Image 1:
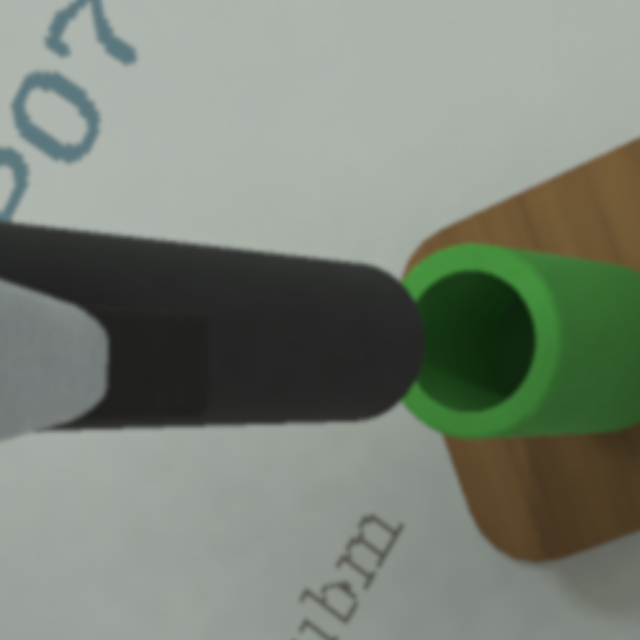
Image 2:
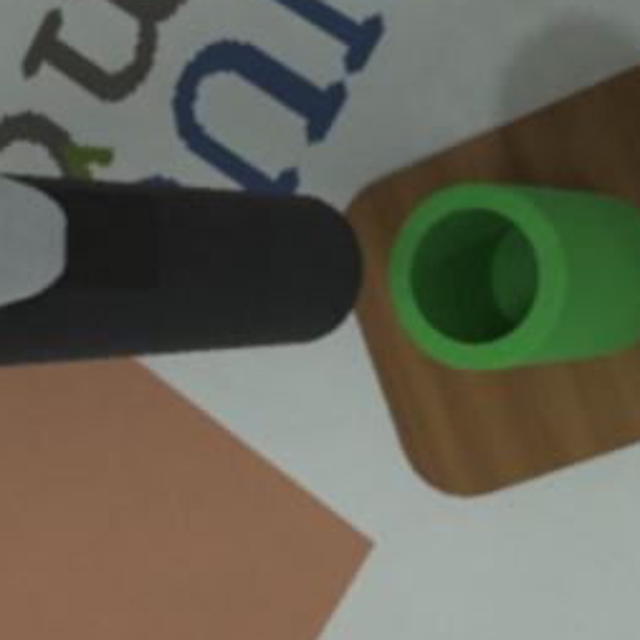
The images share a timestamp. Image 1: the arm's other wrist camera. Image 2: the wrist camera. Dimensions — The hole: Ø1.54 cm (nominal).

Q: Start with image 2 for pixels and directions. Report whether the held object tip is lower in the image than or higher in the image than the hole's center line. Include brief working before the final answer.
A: Tip at [299, 268], hole at [473, 276]
Gap along the axis ≈ 34.7 mm
Pushed straight in, it lands at [438, 268]
Its miss has a component of 8.0 px up in the image
Scale that way ≈ 8.9 px/mm
Offset = 8.0 / 8.9 = 0.9 mm
Answer: Higher

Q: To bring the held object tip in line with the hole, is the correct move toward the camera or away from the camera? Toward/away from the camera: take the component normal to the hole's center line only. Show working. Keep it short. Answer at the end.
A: Image 2: tip at [299, 268], hole at [473, 276]
Image 1: tip at [357, 342], hole at [469, 341]
Let g be the gap along the axis, d the offset away from image 2's camera, and s the offset downward in image 2
s ≈ -0.9 mm
In image 2 it looks 16.7 mm out along the axis: 0.37 g + 0.93 d + 0.01 s = 16.7
In image 1 it looks 10.1 mm out along the axis: 0.4 g - 0.91 d + 0.06 s = 10.1
Solving: g = 34.8 mm, d = 4.1 mm
Answer: Toward

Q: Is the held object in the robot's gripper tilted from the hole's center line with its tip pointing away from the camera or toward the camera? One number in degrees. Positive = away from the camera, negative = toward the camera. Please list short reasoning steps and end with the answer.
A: If it were straight, the held object would be seen about 27° from end-on
It's seen about 27° from end-on
Its rear end leans 27 - 27 = 0°
Answer: 0
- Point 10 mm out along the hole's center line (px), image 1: [429, 339]
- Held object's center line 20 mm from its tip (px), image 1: [248, 337]
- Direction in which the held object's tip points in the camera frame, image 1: [0.52, 0.01, 0.85]
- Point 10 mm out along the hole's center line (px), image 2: [438, 276]
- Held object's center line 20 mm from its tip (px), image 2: [197, 269]
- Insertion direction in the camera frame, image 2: [0.52, 0.01, 0.85]
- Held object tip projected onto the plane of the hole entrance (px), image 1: [505, 348]
